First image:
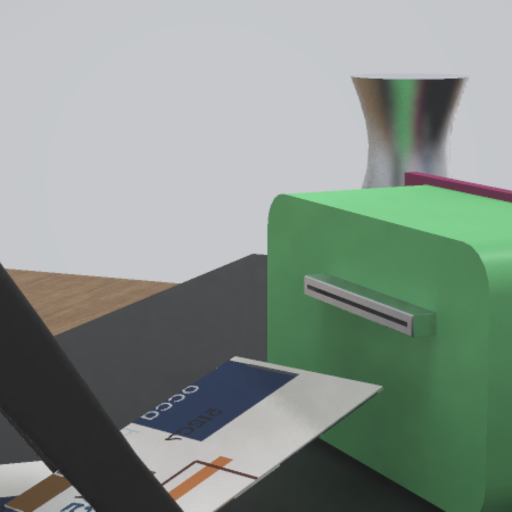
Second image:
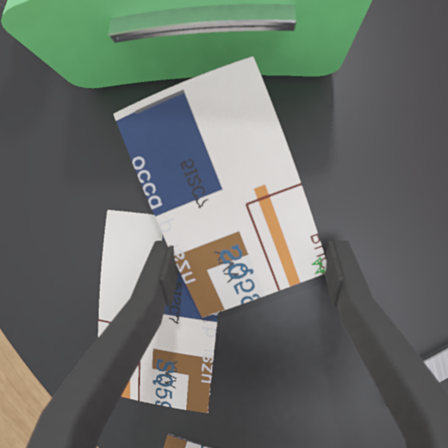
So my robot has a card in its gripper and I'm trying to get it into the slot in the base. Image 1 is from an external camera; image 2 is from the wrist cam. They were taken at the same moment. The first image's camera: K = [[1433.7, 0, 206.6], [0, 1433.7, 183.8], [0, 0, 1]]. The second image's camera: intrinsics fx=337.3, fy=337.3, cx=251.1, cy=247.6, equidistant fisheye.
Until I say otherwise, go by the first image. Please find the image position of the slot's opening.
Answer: (354, 304)
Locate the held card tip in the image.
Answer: (306, 371)
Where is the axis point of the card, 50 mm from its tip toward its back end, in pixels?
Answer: (179, 458)
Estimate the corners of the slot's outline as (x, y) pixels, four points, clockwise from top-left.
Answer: (308, 284), (405, 321), (405, 326), (308, 289)
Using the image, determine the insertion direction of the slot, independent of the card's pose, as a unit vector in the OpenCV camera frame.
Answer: [0.92, -0.05, 0.40]
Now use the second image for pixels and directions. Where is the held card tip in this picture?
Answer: (181, 83)
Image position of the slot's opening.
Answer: (199, 28)
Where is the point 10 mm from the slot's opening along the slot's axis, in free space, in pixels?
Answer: (197, 54)
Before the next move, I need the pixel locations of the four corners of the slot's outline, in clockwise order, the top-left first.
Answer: (119, 37), (284, 25), (284, 27), (120, 39)
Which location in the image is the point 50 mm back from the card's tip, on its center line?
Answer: (231, 210)
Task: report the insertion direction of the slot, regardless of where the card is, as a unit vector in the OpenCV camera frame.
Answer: [0.00, -1.00, -0.02]
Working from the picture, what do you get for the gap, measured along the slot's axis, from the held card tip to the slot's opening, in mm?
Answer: 9.6 mm
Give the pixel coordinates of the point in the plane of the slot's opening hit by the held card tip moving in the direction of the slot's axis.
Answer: (183, 60)
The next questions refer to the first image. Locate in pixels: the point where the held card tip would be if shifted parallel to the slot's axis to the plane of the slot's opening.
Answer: (337, 367)
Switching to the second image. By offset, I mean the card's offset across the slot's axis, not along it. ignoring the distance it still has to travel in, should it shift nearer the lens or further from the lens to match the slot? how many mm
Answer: nearer the lens, 21.2 mm
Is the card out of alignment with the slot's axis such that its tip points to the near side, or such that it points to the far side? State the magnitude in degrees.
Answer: Near side, 11.7 degrees
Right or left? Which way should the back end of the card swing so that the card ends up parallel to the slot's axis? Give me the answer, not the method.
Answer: Left
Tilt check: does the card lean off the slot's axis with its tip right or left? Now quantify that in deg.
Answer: Left, 23.4 degrees
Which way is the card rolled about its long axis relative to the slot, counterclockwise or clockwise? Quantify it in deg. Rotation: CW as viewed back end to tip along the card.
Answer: Clockwise, 1.2 degrees
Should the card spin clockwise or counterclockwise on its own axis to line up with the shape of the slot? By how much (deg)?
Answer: Counterclockwise, 1.2 degrees
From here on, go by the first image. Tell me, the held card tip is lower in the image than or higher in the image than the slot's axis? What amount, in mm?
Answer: Lower, 16.6 mm
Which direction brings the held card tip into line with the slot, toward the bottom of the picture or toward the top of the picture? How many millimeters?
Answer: Up, 16.6 mm
